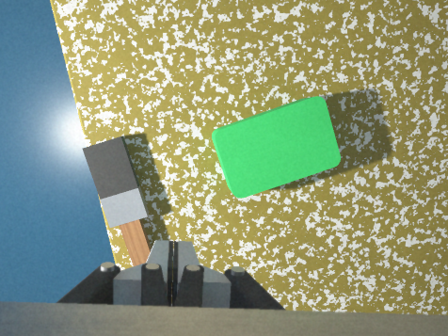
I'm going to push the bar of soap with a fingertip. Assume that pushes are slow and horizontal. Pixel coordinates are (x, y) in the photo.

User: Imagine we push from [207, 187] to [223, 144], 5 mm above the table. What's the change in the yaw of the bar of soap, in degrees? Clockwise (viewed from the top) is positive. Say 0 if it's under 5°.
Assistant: 22
